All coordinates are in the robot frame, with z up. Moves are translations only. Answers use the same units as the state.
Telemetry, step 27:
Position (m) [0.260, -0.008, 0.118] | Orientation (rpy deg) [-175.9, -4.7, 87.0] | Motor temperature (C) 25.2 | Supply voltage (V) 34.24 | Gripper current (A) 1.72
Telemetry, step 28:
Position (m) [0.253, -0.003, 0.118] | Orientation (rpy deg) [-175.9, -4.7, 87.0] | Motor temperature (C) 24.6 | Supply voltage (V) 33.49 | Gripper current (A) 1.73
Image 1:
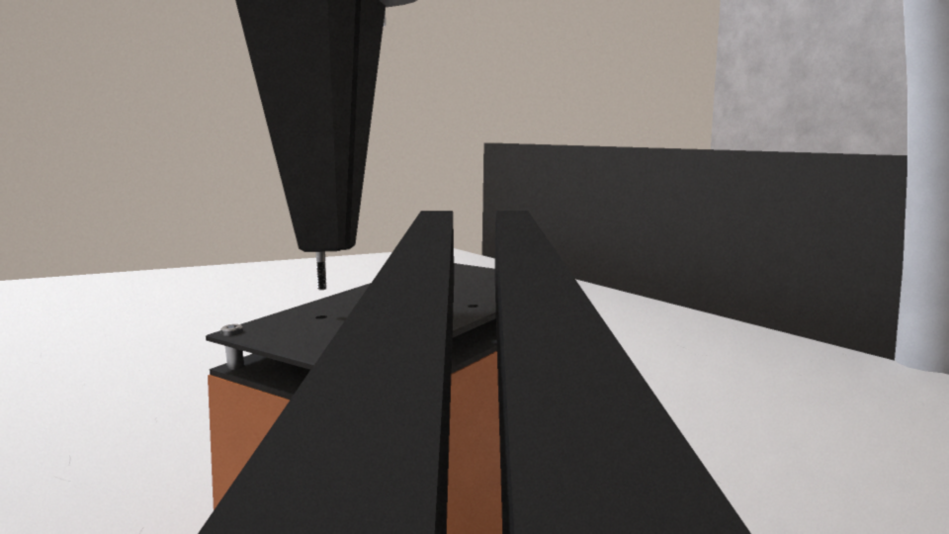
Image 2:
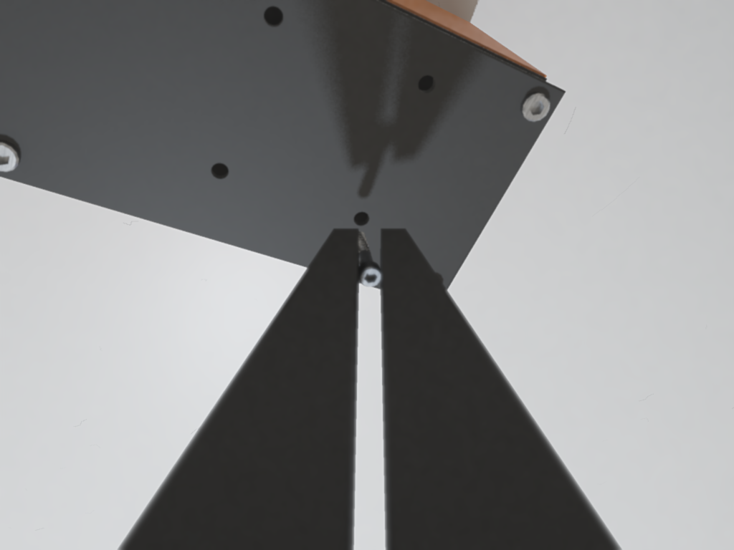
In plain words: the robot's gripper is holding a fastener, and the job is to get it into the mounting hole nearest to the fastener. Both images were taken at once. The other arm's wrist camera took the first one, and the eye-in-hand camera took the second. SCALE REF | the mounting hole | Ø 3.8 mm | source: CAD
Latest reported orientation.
[-175.9, -4.7, 87.0]
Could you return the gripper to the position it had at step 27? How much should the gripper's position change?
[0.007, -0.005, 0.000]
